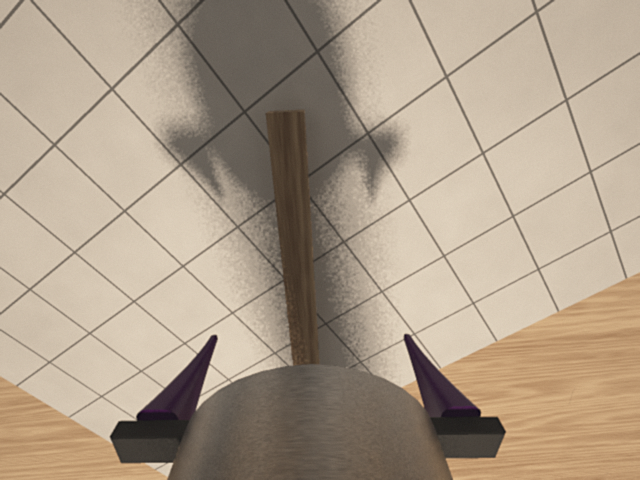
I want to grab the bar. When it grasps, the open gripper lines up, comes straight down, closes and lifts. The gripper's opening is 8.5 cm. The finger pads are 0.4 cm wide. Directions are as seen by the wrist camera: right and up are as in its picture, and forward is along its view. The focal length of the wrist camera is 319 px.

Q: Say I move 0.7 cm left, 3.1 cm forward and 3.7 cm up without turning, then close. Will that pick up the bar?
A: No

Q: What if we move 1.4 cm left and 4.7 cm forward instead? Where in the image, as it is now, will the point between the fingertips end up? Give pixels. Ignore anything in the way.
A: [290, 313]

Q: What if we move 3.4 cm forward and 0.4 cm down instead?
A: [313, 325]
